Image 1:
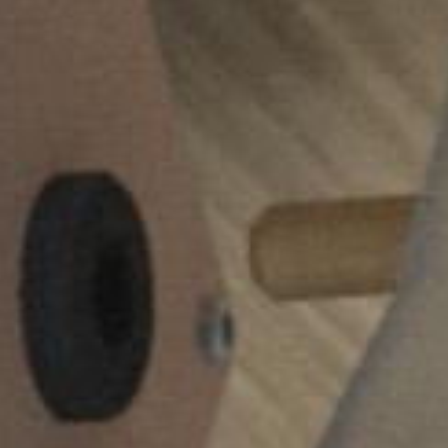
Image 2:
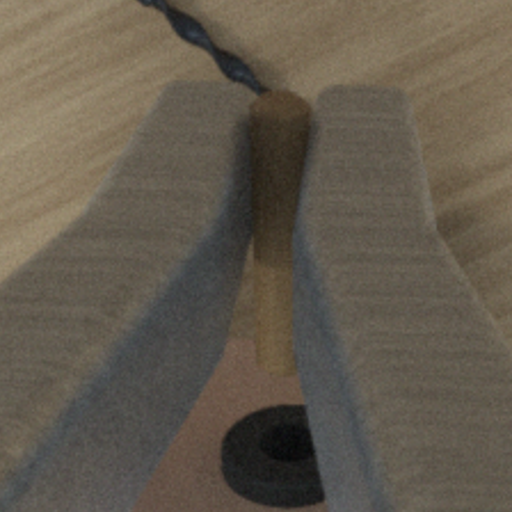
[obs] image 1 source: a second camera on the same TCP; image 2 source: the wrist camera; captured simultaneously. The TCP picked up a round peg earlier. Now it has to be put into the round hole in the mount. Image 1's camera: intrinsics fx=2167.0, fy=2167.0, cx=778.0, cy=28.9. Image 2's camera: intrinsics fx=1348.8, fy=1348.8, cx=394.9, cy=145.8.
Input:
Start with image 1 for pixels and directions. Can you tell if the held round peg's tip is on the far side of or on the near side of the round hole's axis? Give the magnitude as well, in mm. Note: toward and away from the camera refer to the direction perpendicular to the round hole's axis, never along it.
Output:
1 mm to the far side

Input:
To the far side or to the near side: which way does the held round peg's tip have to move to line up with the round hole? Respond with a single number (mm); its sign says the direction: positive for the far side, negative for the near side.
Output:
-1

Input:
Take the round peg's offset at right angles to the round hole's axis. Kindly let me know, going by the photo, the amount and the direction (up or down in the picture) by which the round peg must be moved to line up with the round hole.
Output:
Down, 2 mm

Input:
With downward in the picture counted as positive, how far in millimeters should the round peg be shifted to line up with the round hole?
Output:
+2 mm
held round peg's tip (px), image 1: (257, 254)
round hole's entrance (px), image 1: (114, 294)
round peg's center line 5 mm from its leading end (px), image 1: (348, 247)
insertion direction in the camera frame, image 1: [-1.00, 0.07, 0.05]
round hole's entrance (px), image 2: (290, 442)
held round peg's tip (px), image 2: (284, 366)
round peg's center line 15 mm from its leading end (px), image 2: (281, 229)
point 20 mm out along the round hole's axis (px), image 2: (288, 263)
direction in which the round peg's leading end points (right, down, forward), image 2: [-0.02, 0.91, 0.42]
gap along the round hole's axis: 8 mm
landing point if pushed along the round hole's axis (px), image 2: (284, 430)
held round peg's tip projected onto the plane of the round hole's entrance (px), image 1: (120, 263)
